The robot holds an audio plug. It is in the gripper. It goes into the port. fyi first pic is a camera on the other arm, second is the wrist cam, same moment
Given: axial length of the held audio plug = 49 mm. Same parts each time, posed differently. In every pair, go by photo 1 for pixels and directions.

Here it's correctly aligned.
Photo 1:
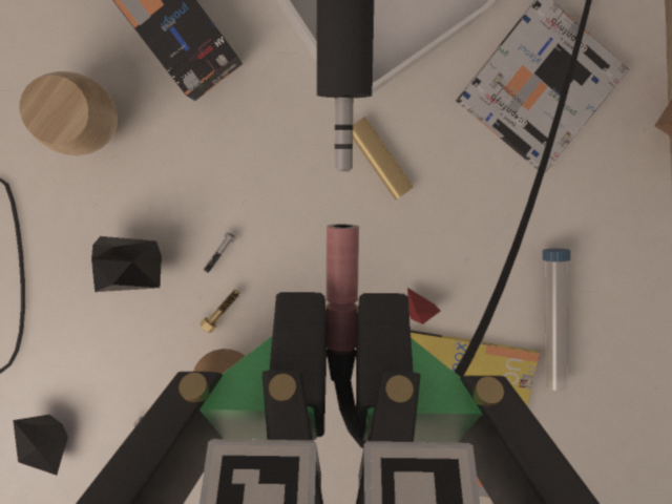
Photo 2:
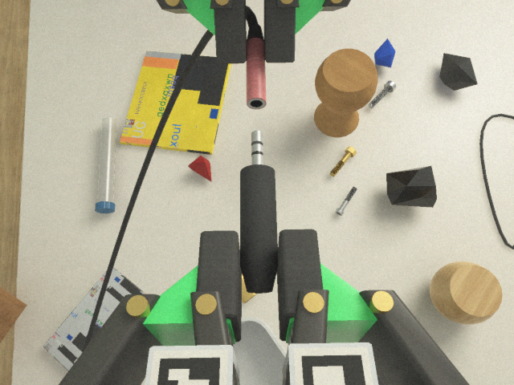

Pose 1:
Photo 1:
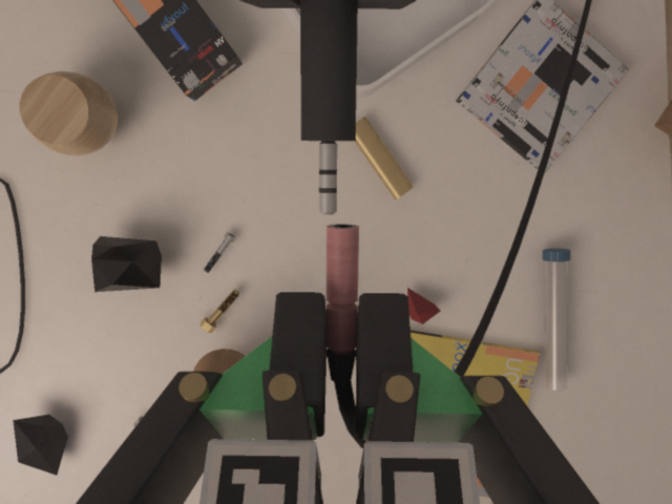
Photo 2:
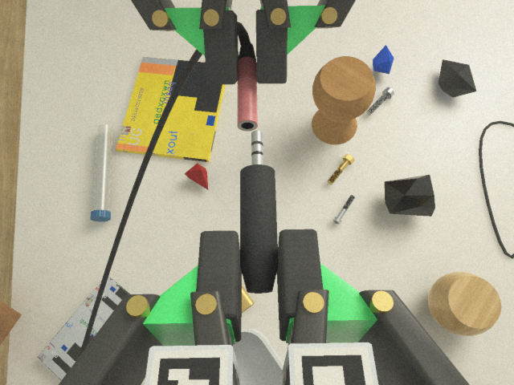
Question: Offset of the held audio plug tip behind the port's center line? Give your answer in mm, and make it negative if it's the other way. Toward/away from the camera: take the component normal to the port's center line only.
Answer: 0.0
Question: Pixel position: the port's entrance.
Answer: (342, 226)
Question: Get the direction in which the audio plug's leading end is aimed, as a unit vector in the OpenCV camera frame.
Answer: [-0.01, 0.98, 0.20]
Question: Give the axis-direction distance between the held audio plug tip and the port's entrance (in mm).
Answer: 2.4 mm

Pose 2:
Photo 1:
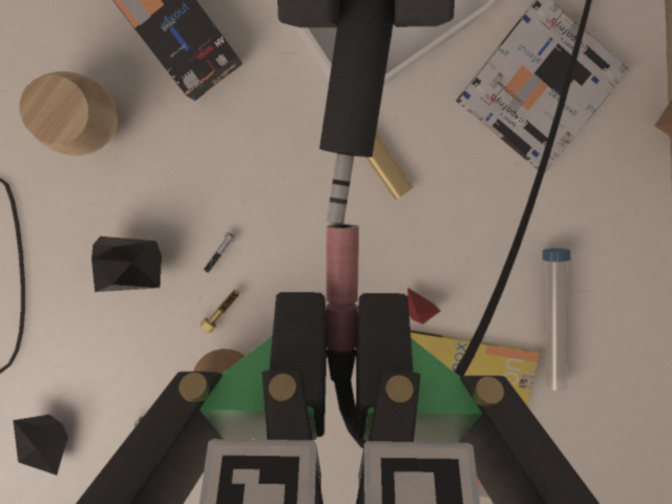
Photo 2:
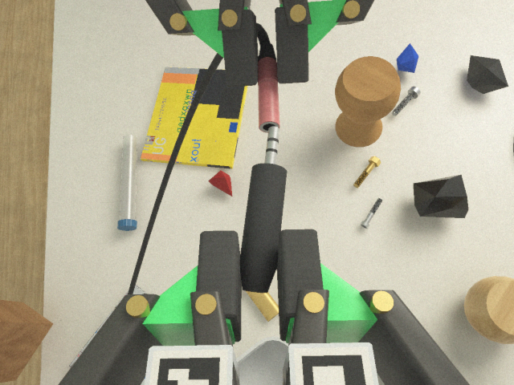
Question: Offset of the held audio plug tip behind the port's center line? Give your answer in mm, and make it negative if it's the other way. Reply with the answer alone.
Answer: 0.0
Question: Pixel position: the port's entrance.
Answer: (342, 226)
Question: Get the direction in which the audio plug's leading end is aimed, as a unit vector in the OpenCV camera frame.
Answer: [-0.15, 0.98, 0.11]
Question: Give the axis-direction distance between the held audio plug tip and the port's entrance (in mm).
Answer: 0.4 mm

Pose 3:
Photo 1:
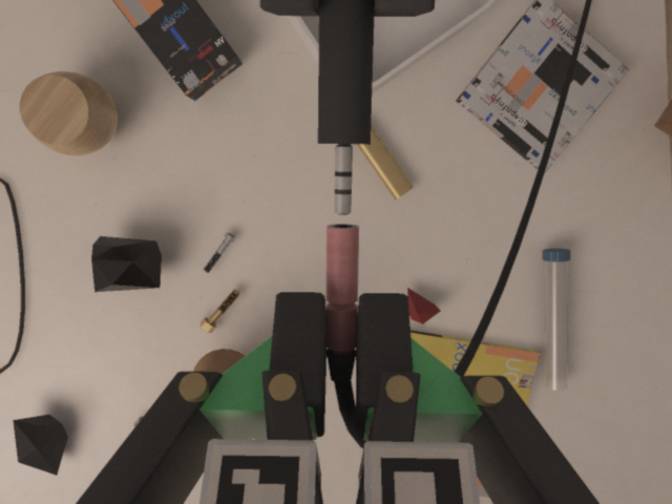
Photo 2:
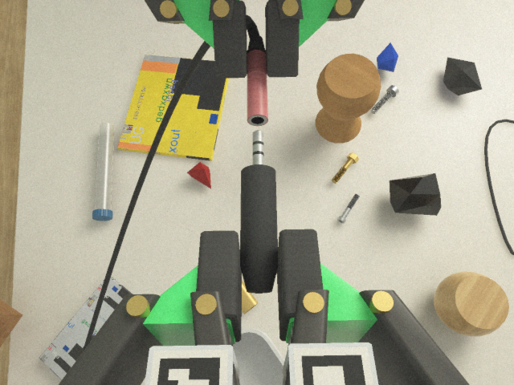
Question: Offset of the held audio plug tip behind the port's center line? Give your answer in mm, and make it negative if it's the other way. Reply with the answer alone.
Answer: 3.8
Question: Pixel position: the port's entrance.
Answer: (342, 226)
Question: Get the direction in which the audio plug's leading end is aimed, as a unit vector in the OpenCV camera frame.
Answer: [-0.02, 0.98, 0.20]
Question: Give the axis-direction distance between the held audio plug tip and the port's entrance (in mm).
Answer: 1.8 mm
